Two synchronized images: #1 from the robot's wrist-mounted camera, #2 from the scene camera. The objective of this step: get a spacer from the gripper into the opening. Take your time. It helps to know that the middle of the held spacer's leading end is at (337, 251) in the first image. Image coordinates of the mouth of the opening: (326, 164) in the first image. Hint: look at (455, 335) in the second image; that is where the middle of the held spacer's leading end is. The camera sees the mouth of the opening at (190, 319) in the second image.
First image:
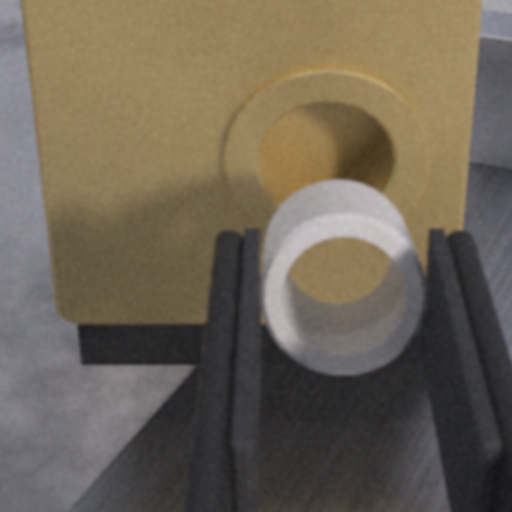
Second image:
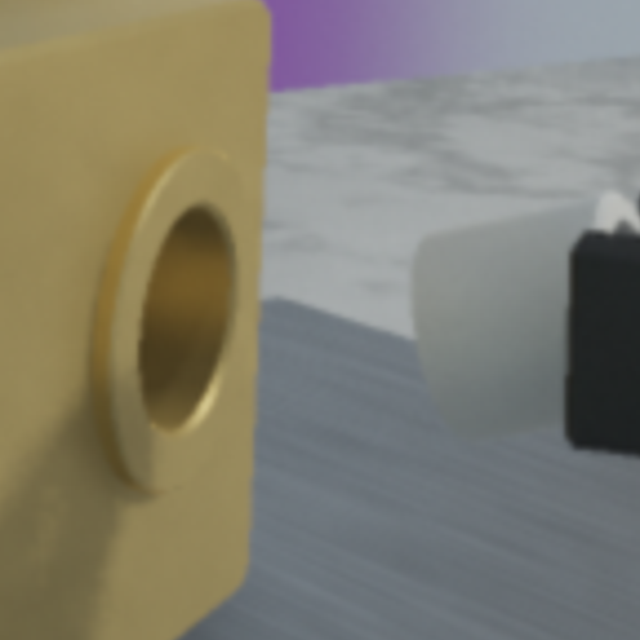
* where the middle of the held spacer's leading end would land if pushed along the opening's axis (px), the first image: (329, 154)
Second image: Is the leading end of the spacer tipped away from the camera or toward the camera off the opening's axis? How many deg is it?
away, 5°
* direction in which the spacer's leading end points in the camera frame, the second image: [-0.90, 0.27, 0.35]
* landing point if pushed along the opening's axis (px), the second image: (192, 299)
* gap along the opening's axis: 28.8 mm
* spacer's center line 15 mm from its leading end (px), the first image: (342, 284)
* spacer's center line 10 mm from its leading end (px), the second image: (548, 317)
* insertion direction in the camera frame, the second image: [-0.93, -0.04, 0.36]
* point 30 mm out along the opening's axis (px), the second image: (464, 357)
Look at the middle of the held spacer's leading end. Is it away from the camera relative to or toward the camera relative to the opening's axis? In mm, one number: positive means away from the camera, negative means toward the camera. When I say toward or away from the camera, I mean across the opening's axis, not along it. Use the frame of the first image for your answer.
-1.9
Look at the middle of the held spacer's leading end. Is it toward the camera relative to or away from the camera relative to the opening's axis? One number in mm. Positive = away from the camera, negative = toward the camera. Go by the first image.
-1.9
